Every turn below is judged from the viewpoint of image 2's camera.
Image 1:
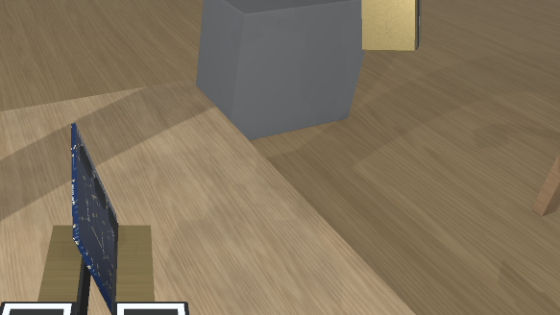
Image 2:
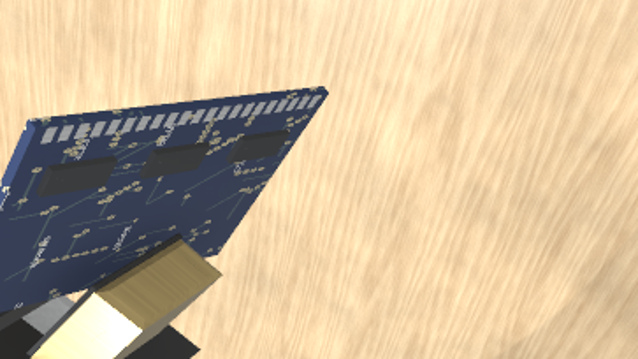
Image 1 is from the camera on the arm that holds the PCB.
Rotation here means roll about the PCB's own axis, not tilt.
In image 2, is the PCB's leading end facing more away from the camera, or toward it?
Toward
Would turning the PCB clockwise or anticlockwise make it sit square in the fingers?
Anticlockwise
